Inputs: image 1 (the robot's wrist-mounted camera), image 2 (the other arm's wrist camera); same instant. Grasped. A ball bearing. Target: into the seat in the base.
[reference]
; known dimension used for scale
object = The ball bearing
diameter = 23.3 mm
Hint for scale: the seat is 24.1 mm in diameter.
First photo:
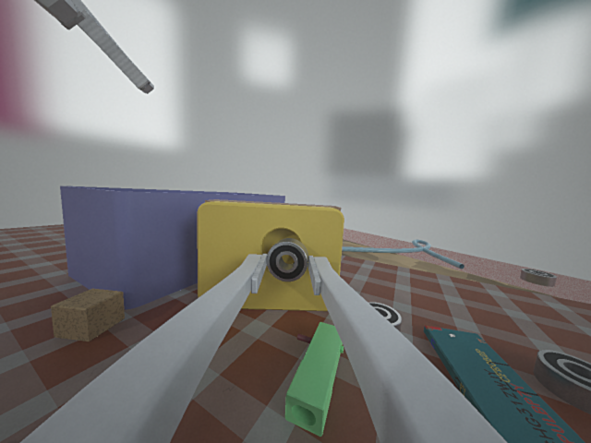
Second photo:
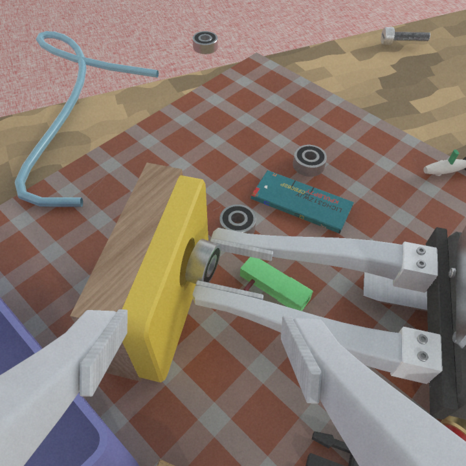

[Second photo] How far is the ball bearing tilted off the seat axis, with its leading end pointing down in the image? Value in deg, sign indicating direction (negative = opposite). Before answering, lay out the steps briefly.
Leading end at (195, 259)
10 mm back along its center line: (213, 266)
If it were straight, that would be at (214, 263)
The difference has a component of 2.7 px down in the image
At about 1.95 px/mm, that's 2.7 / 1.95 = 1.4 mm
Its back end leans asin(1.4 / 10) = 8° that way, so its leading end points up in the image
So: -8

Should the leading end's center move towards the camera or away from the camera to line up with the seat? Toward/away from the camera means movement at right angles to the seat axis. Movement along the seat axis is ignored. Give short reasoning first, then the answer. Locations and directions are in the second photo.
The second photo: leading end at (195, 259), seat at (187, 262)
The first photo: leading end at (289, 257), seat at (281, 248)
Let g be the gap along the axis, d the offset away from the second photo's camera, and s the offset downward in the second photo
s ≈ -2.0 mm
In the second photo it looks 3.8 mm out along the axis: 0.98 g + 0.21 d = 3.8
In the first photo it looks 4.4 mm out along the axis: 0.28 g + 0.75 d + 0.6 s = 4.4
Solving: g = 2.5 mm, d = 6.5 mm
So: towards

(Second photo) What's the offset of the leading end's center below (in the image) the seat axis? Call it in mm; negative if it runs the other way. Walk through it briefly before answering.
Leading end at (195, 259), seat at (187, 262)
Gap along the axis ≈ 2.4 mm
Pushed straight in, it lands at (191, 259)
Its miss has a component of 3.9 px up in the image
Scale that way ≈ 1.96 px/mm
Offset = 3.9 / 1.96 = 2.0 mm
So: -2.0
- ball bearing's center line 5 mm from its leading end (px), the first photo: (288, 259)
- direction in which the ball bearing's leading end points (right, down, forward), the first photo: [0.12, -0.12, 0.99]
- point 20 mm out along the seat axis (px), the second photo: (226, 270)
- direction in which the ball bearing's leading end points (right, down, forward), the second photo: [-0.92, -0.32, 0.21]
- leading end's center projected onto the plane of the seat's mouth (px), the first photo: (289, 255)

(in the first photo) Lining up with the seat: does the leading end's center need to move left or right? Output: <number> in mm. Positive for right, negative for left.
-5.4

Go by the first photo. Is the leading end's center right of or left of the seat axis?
right
